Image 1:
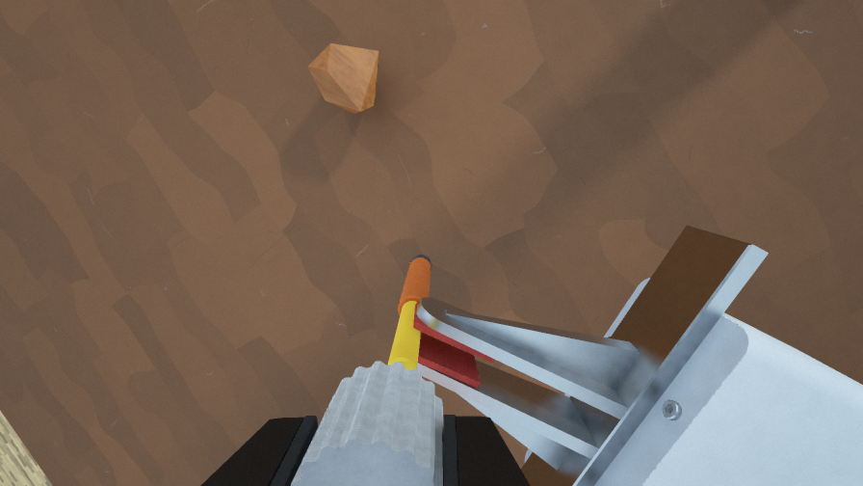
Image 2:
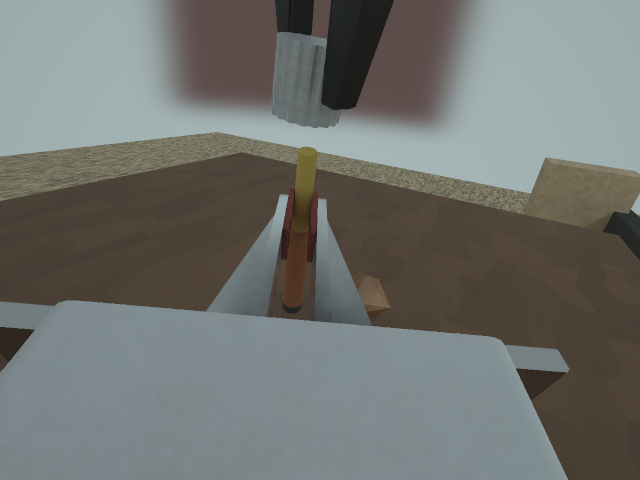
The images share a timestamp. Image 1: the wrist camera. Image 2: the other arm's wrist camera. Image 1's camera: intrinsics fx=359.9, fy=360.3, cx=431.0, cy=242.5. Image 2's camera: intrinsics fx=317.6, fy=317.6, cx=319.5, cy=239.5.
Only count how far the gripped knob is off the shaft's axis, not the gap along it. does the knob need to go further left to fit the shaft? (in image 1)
no
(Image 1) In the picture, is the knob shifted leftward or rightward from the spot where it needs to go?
It's shifted leftward.
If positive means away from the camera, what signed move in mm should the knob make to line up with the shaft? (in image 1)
-2 mm
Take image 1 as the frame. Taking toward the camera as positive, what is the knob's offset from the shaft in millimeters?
-2 mm
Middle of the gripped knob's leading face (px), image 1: (387, 412)
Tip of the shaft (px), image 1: (401, 372)
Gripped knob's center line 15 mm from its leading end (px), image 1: (375, 470)
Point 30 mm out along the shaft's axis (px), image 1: (380, 484)
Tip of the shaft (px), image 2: (308, 150)
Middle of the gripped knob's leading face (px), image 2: (305, 115)
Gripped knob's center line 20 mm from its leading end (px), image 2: (315, 48)
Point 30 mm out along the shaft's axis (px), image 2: (317, 55)
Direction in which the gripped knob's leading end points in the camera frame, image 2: [-0.18, 0.78, 0.60]
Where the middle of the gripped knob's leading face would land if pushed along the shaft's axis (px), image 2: (302, 148)
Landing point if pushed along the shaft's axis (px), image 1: (394, 378)
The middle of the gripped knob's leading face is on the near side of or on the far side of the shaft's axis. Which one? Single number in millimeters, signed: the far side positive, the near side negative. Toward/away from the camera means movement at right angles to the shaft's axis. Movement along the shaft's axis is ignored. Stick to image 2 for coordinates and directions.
1
